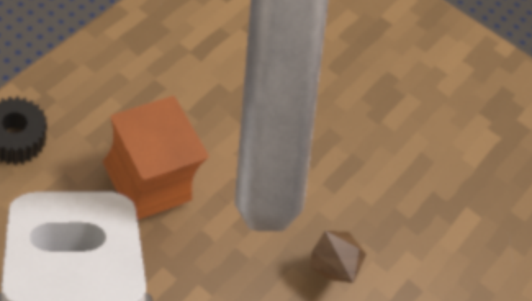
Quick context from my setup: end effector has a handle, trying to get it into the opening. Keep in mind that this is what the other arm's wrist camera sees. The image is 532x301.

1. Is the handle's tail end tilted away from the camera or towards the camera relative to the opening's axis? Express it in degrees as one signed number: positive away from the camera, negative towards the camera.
6
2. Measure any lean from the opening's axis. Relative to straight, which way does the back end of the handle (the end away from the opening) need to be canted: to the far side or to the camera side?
Camera side
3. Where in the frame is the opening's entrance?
[67, 236]
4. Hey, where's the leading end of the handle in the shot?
[266, 225]
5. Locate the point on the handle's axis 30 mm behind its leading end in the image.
[283, 57]
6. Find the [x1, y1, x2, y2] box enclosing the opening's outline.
[29, 222, 106, 251]
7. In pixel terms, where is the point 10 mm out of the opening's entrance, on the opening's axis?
[67, 187]
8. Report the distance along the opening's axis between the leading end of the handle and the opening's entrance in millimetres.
2 mm
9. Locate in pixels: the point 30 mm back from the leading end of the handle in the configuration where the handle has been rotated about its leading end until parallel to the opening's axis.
[288, 65]
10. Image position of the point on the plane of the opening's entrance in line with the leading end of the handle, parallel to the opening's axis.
[265, 237]
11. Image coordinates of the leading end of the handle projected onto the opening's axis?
[67, 225]
